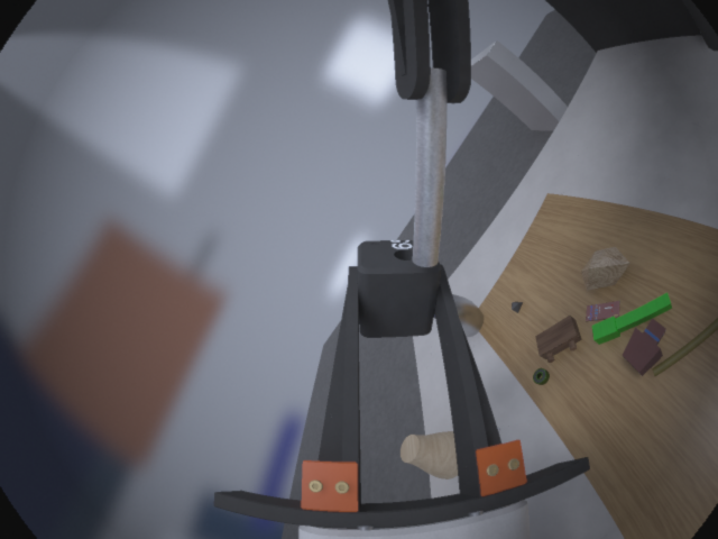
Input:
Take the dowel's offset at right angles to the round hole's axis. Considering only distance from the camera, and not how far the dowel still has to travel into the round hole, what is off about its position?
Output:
It is too close to the camera
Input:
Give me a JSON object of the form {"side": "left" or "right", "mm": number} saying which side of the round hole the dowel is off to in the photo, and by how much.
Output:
{"side": "right", "mm": 8.4}
